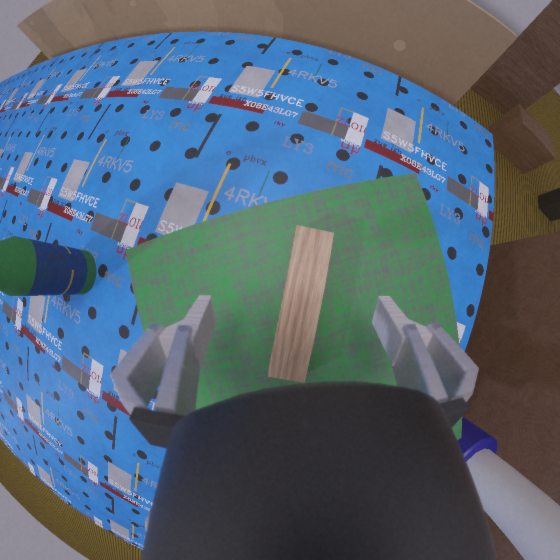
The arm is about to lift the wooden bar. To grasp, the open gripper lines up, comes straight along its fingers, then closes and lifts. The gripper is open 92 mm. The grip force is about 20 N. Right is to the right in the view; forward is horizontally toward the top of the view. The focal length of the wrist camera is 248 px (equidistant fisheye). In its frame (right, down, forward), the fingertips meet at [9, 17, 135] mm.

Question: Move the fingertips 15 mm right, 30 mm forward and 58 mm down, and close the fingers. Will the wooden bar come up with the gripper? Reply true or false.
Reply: true

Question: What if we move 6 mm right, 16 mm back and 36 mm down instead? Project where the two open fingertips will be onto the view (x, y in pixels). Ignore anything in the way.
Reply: [235, 328] and [363, 327]

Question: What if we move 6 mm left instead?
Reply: [202, 309] and [364, 310]
